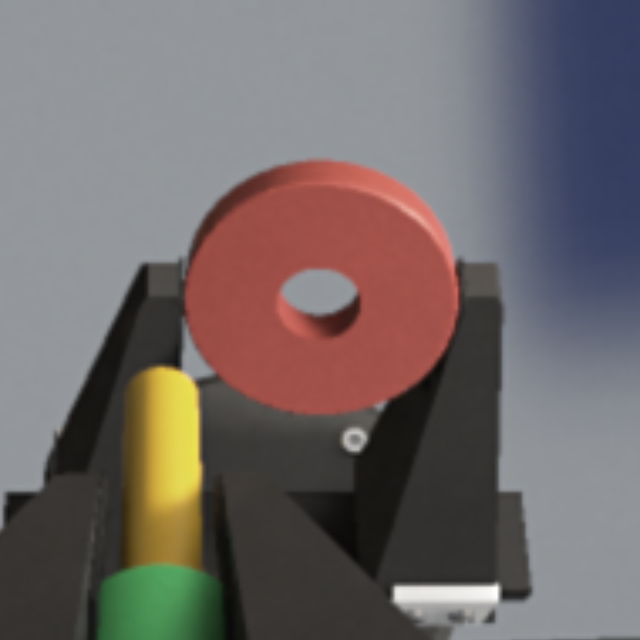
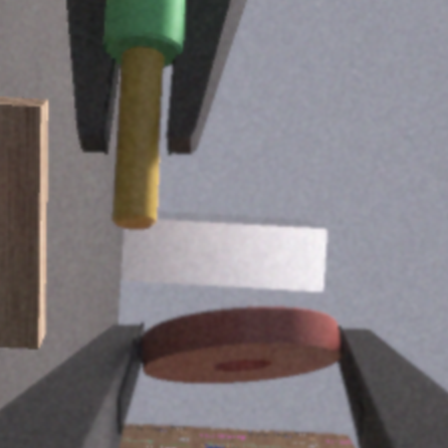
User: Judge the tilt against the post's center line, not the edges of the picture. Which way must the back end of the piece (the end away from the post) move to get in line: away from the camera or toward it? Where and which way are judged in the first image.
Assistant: Toward it
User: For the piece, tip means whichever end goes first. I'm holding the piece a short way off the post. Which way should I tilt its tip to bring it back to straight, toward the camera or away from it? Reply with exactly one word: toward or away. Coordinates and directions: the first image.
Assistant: away
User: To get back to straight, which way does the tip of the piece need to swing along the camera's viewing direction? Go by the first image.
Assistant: Away from the camera
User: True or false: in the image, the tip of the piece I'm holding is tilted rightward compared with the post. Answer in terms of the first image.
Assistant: False
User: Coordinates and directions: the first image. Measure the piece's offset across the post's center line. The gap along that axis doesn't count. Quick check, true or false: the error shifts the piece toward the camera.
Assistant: False
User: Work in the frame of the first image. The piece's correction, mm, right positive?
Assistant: -17.3 mm
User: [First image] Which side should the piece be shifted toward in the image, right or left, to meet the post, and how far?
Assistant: Left, 17.3 mm
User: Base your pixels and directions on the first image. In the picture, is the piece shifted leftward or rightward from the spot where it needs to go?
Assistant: It's shifted rightward.
